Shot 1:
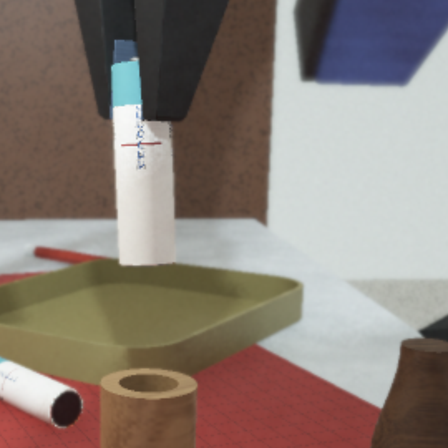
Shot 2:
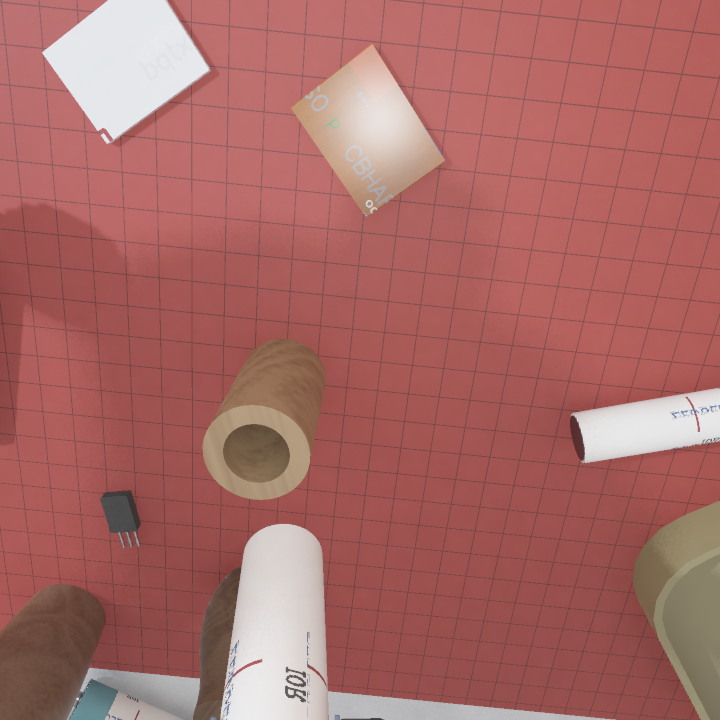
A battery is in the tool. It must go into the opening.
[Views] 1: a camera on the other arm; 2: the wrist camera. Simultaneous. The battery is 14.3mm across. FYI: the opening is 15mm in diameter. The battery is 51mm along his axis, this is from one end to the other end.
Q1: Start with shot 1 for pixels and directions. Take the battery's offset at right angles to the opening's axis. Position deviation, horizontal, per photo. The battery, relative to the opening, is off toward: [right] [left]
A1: Left

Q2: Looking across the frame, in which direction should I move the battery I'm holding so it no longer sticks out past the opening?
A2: To the right.

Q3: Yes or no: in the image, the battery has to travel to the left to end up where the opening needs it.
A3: No

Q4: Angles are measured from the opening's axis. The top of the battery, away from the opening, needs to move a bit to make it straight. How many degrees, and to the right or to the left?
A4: 3° to the right

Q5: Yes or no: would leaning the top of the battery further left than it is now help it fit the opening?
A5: no

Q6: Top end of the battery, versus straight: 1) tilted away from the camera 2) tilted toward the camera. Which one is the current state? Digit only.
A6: 1

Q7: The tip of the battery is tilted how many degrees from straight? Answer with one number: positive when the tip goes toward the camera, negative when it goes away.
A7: +6°

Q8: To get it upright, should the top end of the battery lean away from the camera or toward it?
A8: toward

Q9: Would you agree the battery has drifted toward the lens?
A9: No
